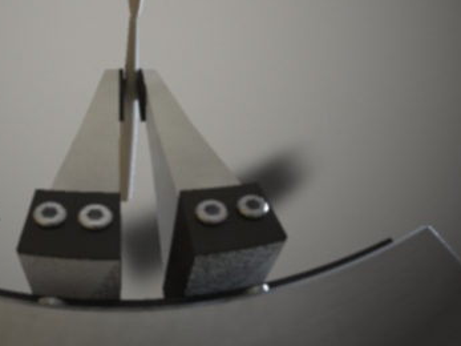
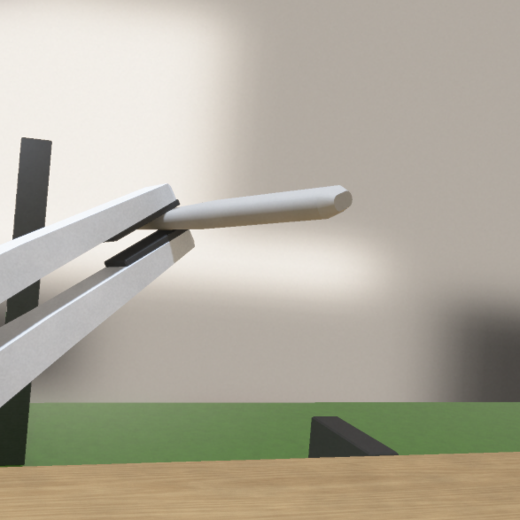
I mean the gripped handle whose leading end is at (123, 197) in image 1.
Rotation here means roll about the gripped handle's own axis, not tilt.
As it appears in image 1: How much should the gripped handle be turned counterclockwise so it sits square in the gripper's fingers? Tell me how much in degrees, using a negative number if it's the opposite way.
-8

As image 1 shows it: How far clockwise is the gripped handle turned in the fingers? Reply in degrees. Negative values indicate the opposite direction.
-8

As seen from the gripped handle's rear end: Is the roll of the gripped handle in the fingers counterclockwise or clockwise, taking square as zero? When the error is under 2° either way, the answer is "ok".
counterclockwise
